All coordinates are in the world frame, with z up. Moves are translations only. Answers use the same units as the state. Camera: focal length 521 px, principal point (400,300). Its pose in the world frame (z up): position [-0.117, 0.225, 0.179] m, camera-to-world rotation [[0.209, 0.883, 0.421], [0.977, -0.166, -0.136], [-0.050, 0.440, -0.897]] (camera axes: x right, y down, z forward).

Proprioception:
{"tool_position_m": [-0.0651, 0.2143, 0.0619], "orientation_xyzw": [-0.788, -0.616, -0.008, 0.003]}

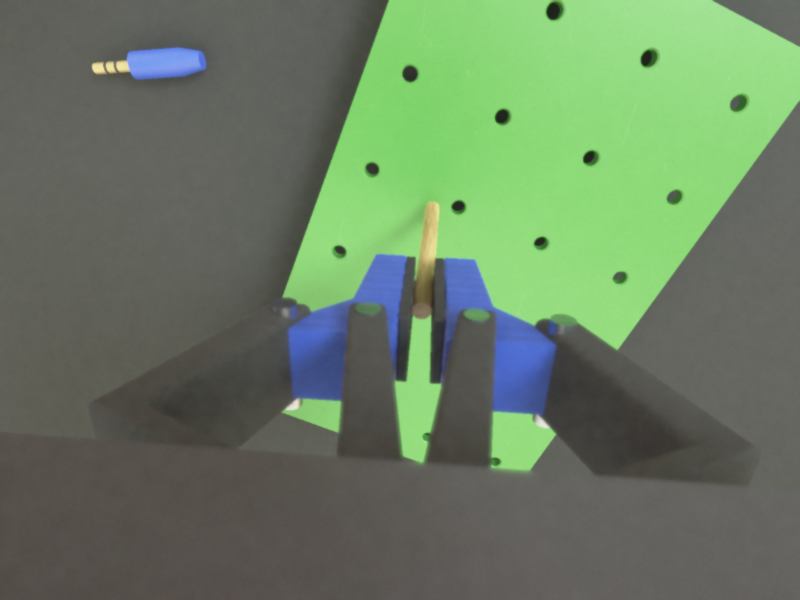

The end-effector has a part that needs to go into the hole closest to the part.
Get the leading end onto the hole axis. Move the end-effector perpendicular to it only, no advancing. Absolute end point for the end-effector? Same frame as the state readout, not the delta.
[-0.0629, 0.2224, 0.0619]
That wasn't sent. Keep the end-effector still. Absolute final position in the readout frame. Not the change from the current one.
[-0.0651, 0.2143, 0.0619]
